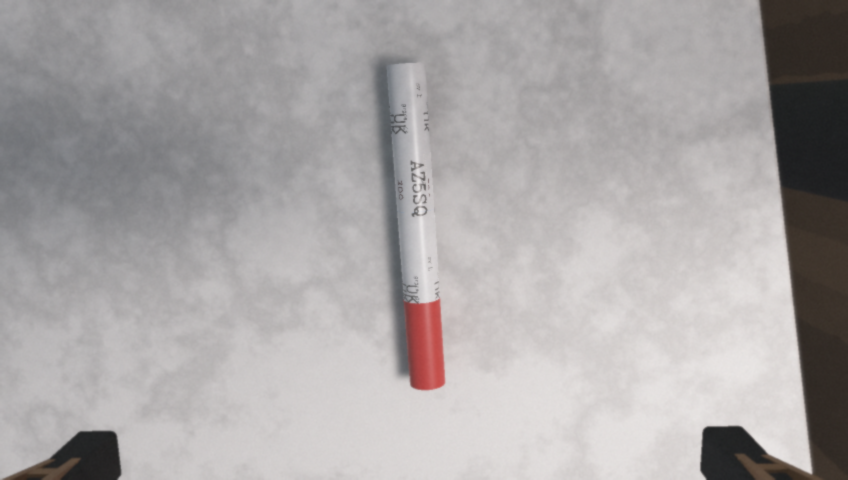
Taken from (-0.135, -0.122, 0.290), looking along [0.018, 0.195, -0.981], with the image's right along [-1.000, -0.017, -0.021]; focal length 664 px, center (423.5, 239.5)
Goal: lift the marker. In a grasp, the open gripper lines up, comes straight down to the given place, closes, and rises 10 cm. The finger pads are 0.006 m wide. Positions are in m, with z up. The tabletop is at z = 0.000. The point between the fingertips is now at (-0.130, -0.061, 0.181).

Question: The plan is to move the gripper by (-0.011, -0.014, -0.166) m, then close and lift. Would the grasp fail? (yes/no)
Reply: yes
